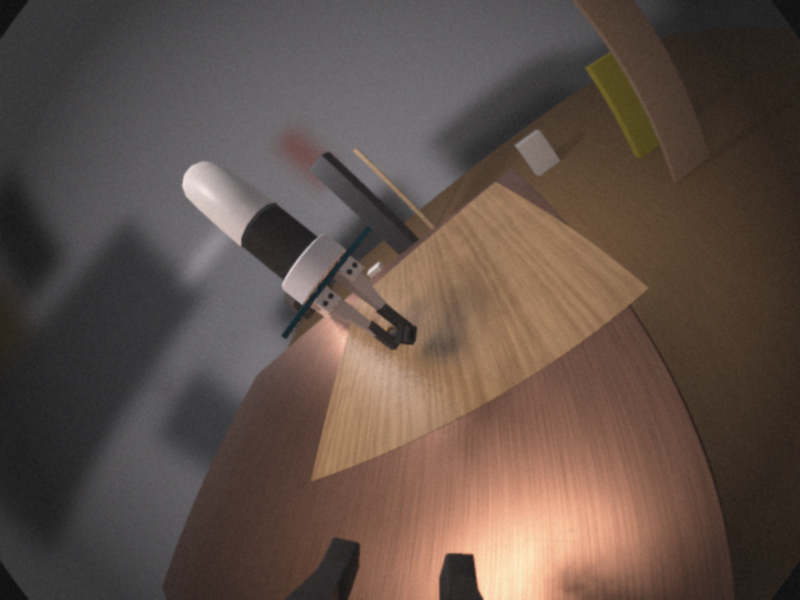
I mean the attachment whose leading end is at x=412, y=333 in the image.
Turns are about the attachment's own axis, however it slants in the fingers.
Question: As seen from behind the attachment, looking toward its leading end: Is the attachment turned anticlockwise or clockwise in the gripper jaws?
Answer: clockwise
